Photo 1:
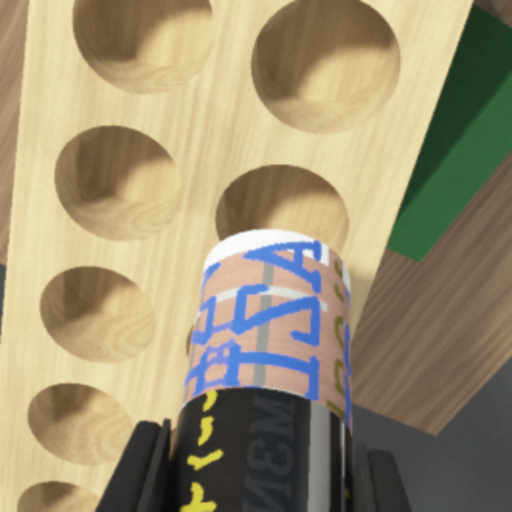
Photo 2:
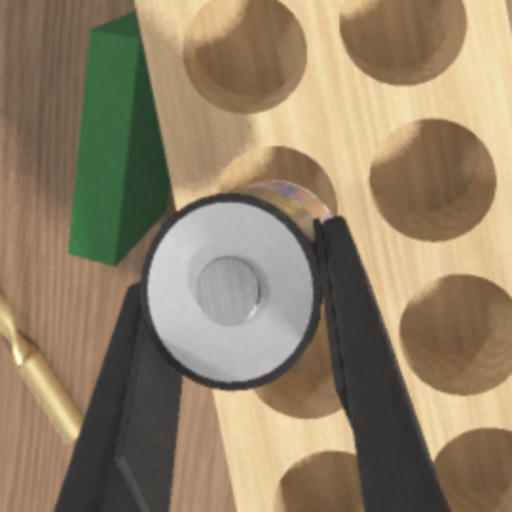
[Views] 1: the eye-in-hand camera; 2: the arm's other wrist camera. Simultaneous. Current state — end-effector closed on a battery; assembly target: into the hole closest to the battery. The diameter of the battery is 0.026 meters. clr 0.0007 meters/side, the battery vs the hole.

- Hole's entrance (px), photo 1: x=281, y=224
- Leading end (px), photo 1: x=275, y=276
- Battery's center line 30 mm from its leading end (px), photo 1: x=262, y=437
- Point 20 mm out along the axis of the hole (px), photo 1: x=277, y=280
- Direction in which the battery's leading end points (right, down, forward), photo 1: [0.15, -0.65, 0.74]
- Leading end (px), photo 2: x=275, y=248
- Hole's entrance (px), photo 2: x=275, y=207
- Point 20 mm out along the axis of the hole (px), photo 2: x=271, y=243
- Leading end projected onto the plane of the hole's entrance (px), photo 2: x=278, y=210
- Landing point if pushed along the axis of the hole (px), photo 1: x=279, y=219

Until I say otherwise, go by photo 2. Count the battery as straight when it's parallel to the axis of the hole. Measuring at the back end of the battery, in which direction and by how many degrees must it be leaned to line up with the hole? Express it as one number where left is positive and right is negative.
-7°

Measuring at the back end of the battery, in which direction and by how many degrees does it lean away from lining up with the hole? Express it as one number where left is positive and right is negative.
+7°

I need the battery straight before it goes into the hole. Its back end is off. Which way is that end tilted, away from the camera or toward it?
Toward the camera.

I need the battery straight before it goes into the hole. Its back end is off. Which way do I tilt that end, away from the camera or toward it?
Away from the camera.

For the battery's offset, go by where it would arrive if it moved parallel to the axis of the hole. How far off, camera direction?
1 mm too far from the camera.

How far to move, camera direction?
1 mm toward the camera.

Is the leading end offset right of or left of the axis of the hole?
Right
